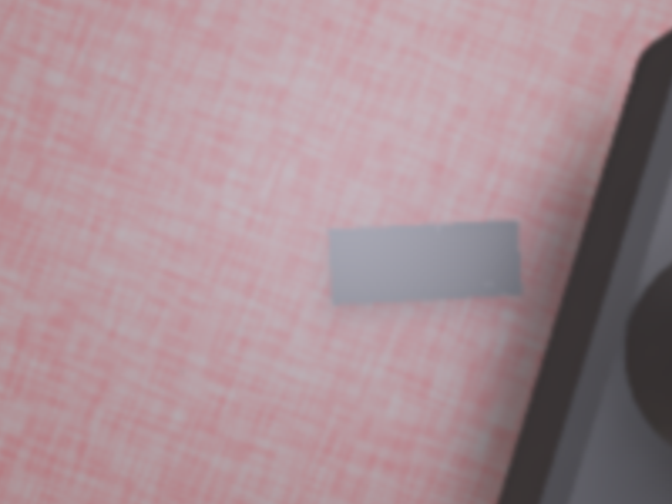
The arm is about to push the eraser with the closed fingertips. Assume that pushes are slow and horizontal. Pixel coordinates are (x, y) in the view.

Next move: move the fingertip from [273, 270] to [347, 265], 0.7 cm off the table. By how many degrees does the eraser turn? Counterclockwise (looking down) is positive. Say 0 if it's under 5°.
0
